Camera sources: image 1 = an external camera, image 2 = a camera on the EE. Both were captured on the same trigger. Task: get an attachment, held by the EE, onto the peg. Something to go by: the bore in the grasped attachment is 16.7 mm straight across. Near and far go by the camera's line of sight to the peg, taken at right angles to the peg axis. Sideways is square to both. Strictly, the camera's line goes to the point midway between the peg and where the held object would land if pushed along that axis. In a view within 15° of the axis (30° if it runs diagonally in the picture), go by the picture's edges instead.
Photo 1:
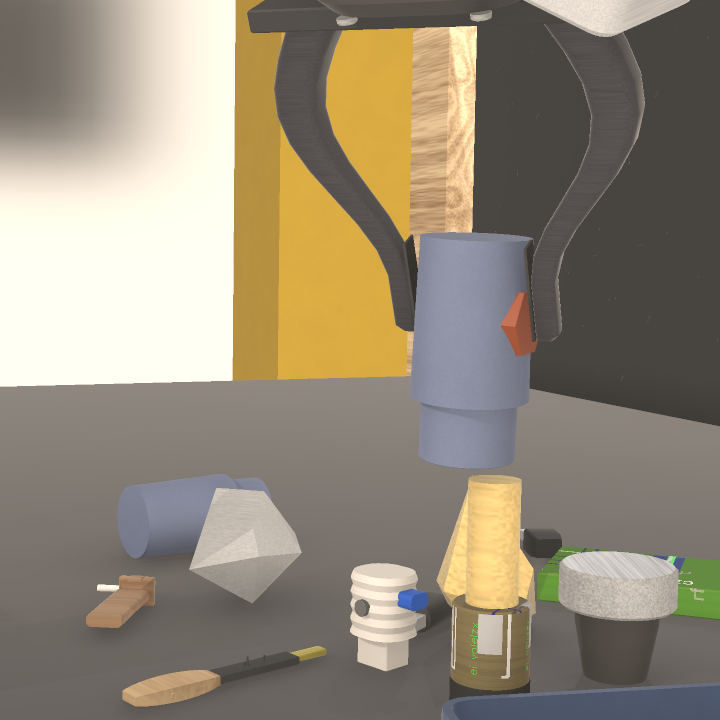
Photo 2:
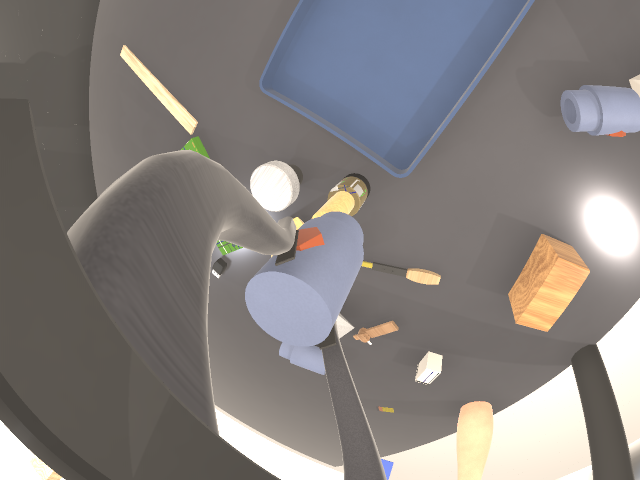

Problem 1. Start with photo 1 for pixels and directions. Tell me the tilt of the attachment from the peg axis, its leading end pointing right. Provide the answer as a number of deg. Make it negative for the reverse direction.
-1
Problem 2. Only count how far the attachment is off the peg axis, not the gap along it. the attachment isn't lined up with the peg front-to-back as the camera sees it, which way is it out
forward, toward the camera
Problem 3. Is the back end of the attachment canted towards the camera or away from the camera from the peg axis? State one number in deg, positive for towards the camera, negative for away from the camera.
+5
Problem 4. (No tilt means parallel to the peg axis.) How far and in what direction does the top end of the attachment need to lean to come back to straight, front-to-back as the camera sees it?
5° away from the camera
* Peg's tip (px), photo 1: (494, 479)
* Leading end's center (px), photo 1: (466, 457)
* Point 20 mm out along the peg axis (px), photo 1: (496, 411)
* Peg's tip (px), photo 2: (324, 224)
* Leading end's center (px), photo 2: (337, 236)
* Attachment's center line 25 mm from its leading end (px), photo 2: (322, 258)
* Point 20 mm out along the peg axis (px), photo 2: (309, 241)
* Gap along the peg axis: 7.4 mm
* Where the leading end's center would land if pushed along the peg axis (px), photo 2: (342, 230)
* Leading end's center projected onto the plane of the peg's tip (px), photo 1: (465, 482)
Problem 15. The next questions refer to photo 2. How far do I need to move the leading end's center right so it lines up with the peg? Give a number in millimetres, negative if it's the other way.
-9.8
